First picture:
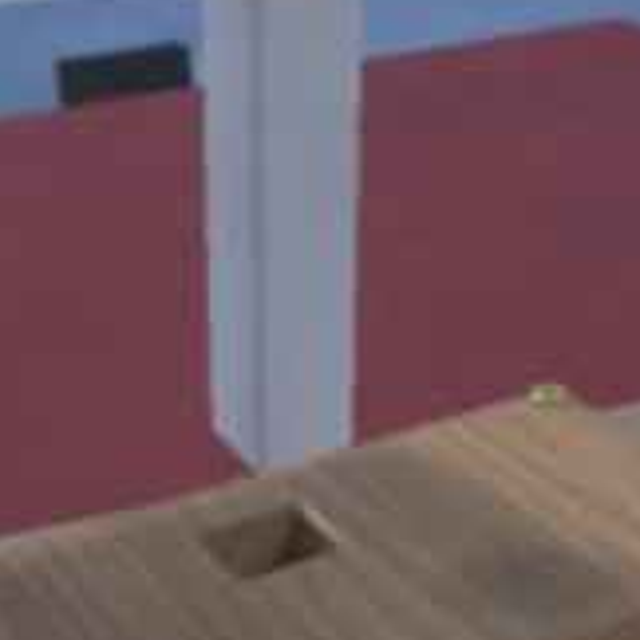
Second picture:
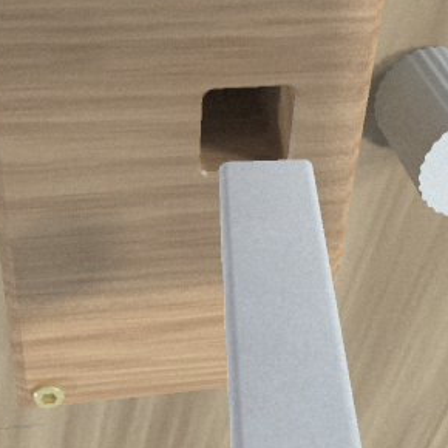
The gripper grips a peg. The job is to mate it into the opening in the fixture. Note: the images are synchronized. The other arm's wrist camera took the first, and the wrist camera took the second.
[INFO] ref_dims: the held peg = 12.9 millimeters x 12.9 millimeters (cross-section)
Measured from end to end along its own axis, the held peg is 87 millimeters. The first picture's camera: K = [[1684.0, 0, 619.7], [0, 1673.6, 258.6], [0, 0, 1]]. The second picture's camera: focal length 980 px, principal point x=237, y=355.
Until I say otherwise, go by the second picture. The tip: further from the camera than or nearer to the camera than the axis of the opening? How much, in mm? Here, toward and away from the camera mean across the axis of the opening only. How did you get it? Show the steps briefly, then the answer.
The second picture: tip at x=265, y=197, opening at x=247, y=131
The first picture: tip at x=282, y=438, opening at x=269, y=539
Let g be the gap along the axis, d the offset away from the second picture's camera, and s the offset to the right in the second picture
s ≈ -1.2 mm
In the second picture it looks 9.3 mm out along the axis: 0.55 g + 0.83 d + 0.01 s = 9.3
In the first picture it looks 12.0 mm out along the axis: 0.88 g + 0.34 d + 0.34 s = 12.0
Solving: g = 13.1 mm, d = 2.5 mm
Answer: Further, 2.5 mm
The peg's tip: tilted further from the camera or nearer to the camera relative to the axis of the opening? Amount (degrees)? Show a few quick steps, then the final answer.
Tip at x=265, y=197
30 mm back along its center line: x=280, y=339
If it were straight, that would be at x=322, y=338
The difference has a component of 12.2 px nearer to the camera
At about 5.82 px/mm, that's 12.2 / 5.82 = 2.1 mm
Its rear end leans asin(2.1 / 30) = 4° that way, so its tip points further from the camera
Answer: Further, 4°
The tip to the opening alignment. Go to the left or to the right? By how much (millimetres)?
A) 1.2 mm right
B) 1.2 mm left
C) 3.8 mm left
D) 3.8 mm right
A
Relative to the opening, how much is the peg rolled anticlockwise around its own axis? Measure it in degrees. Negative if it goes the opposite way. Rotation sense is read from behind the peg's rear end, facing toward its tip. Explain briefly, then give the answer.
Across its tip, its midline runs from x=224, y=198 to x=305, y=195
Matched to the opening, that would run from x=224, y=195 to x=305, y=198
So it's rolled about 4° anticlockwise
Answer: 4
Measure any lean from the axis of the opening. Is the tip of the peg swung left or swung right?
It's swung right.
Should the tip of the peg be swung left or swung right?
It should be swung left.
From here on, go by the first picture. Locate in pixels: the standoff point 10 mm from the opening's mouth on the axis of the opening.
x=262, y=467
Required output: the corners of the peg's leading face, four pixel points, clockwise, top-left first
x=217, y=430, x=299, y=403, x=347, y=447, x=263, y=476
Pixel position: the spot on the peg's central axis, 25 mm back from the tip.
x=281, y=261
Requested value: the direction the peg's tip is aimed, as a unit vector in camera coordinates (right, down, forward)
[-0.09, 0.88, 0.47]
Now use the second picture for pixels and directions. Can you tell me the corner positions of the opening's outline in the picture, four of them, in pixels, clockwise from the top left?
x=203, y=91, x=297, y=86, x=287, y=169, x=199, y=174
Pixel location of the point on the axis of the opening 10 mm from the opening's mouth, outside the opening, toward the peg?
x=262, y=168
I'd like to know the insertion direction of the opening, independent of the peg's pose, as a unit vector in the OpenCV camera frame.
[-0.21, -0.68, 0.70]
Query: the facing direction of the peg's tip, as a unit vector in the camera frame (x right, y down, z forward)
[-0.04, -0.69, 0.73]
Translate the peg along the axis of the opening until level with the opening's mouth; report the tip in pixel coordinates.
x=245, y=147
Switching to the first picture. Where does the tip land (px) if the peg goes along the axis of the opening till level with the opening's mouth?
x=289, y=533
